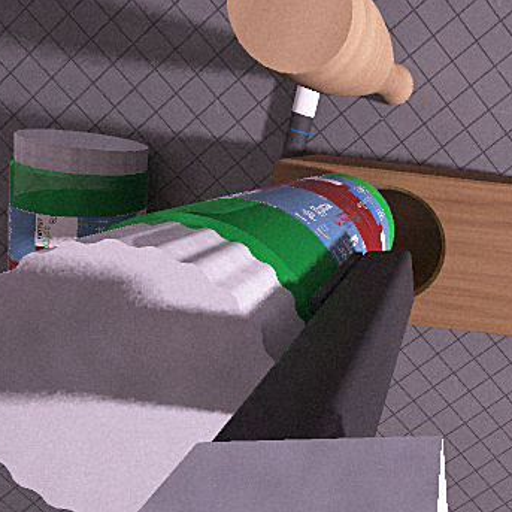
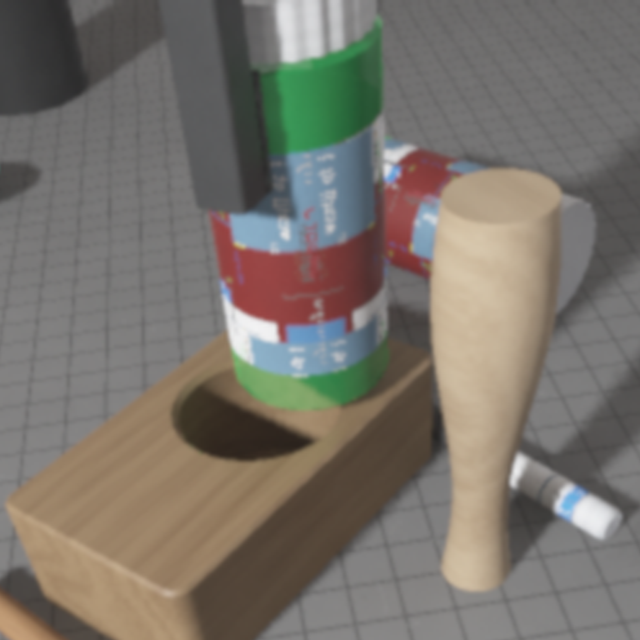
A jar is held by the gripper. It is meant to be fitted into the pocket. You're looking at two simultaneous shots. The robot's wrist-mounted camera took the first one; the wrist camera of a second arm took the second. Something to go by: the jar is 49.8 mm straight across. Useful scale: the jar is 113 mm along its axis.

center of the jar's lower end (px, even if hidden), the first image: [339, 228]
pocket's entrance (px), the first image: [384, 246]
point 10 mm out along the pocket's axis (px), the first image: [379, 252]
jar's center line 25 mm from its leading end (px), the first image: [320, 242]
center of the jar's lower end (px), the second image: [312, 365]
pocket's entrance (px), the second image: [258, 404]
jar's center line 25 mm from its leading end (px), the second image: [305, 298]
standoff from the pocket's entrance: 6 mm
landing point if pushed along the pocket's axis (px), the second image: [313, 379]
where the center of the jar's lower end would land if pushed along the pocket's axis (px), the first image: [343, 225]
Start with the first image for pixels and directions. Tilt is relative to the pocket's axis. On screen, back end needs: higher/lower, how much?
Lower, 2°
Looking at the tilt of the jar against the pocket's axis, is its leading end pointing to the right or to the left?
left
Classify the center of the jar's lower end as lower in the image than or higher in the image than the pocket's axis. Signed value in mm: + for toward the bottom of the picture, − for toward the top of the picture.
-10
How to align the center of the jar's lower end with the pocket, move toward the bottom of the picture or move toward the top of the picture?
down
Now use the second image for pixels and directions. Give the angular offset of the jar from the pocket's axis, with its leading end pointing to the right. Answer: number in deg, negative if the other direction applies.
0
